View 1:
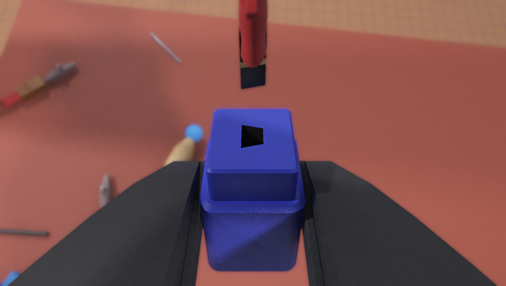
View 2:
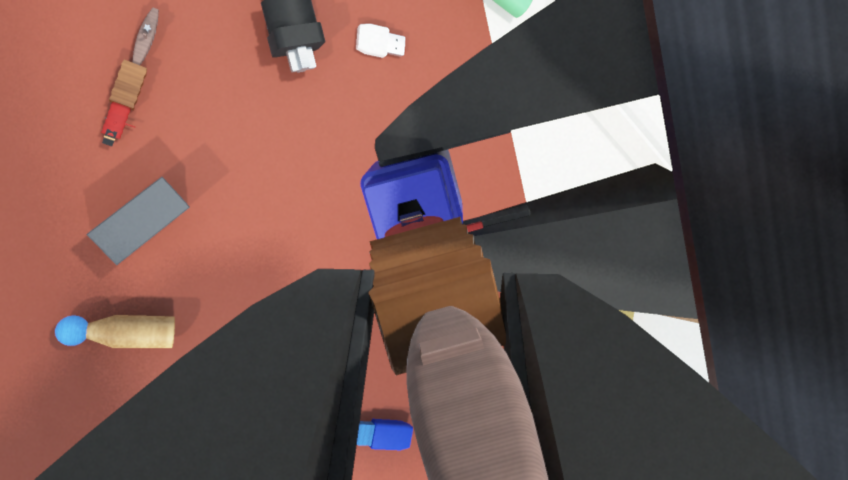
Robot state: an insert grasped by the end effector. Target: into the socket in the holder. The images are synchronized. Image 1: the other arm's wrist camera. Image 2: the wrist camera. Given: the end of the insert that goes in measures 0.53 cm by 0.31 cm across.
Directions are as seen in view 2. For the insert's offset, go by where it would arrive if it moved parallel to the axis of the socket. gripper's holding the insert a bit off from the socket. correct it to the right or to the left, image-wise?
to the left

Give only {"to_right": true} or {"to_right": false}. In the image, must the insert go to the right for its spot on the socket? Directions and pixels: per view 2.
{"to_right": false}

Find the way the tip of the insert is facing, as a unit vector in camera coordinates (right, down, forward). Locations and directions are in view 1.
[0.01, 0.67, 0.74]

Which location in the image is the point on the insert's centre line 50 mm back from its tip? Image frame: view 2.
[447, 341]

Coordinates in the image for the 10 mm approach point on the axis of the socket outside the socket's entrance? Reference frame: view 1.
[252, 78]

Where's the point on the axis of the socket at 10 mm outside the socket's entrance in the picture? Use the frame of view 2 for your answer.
[405, 222]

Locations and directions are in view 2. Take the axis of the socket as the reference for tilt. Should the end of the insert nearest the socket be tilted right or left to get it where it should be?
right

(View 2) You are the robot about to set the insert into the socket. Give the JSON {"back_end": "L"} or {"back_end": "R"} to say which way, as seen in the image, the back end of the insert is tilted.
{"back_end": "R"}

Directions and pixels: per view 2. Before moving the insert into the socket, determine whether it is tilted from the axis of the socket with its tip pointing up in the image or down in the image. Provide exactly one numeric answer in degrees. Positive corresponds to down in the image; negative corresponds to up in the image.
2

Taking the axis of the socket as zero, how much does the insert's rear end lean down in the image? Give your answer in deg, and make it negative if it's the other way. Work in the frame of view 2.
-2

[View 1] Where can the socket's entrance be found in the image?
[252, 135]

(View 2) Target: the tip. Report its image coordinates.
[411, 221]

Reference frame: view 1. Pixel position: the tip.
[253, 77]

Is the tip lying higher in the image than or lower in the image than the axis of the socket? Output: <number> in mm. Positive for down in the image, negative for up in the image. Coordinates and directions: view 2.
-0.5

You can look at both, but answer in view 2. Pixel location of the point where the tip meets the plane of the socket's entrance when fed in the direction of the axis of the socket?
[415, 207]

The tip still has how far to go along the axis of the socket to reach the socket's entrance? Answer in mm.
11.0 mm

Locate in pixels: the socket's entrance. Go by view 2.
[409, 209]

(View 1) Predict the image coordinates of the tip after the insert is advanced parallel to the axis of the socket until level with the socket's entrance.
[253, 141]

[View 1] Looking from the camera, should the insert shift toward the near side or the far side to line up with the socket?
Far side

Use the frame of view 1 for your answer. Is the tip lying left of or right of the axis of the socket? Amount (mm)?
Right, 0.2 mm
